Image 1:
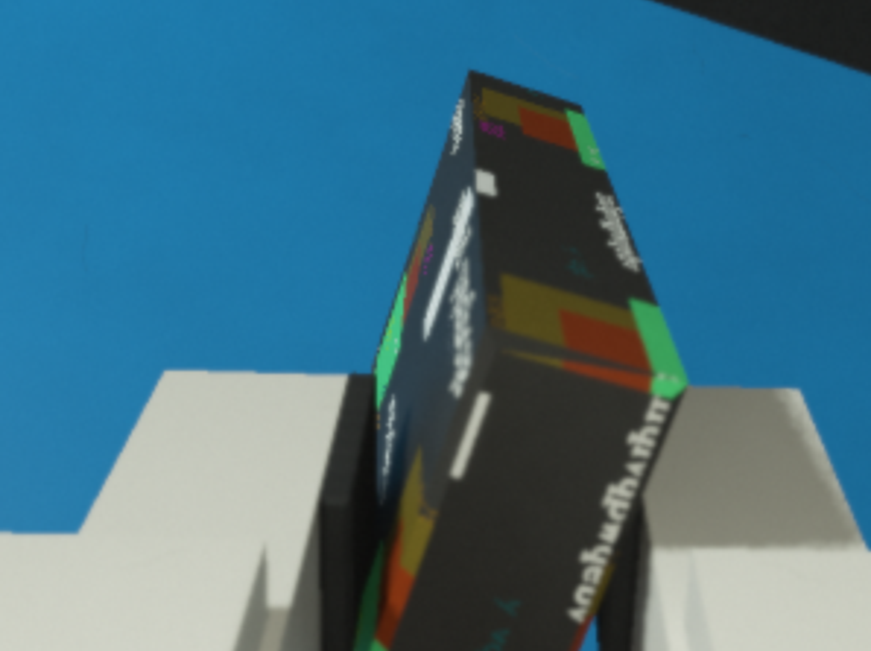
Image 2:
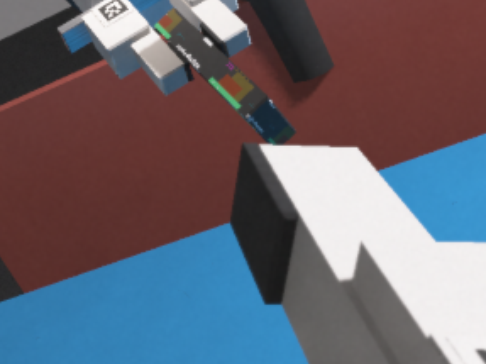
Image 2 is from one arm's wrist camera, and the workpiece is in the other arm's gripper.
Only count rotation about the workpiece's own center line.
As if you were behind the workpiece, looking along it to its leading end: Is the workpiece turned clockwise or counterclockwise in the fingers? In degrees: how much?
Clockwise, 16.1°
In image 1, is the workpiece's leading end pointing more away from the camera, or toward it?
Away
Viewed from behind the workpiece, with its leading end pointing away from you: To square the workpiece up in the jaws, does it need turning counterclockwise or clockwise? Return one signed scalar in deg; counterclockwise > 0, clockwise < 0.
16.1
